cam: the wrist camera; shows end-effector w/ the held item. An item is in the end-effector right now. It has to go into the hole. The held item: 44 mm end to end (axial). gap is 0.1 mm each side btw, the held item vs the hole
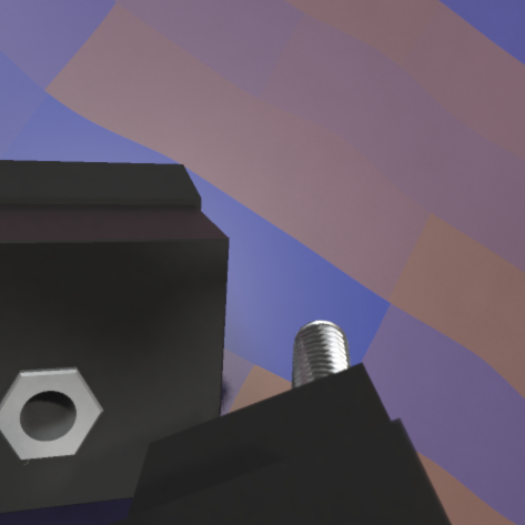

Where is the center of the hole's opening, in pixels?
(48, 416)

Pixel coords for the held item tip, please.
(320, 343)

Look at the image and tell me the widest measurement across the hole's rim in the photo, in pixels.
58

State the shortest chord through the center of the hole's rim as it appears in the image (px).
49

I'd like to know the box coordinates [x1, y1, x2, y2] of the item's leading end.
[294, 319, 347, 366]

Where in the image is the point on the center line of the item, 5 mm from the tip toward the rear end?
(321, 362)

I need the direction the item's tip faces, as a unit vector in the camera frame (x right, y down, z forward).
[0.00, -0.35, 0.94]

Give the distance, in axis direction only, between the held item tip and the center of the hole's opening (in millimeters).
17.6

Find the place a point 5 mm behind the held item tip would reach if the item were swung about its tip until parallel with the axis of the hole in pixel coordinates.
(333, 355)

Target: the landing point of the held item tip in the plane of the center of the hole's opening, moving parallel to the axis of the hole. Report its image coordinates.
(284, 305)

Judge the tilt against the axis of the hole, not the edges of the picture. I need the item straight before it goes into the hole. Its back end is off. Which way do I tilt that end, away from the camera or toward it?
Toward the camera.

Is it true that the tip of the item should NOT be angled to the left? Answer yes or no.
no

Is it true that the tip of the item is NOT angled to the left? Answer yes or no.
yes

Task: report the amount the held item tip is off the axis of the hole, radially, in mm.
39.9
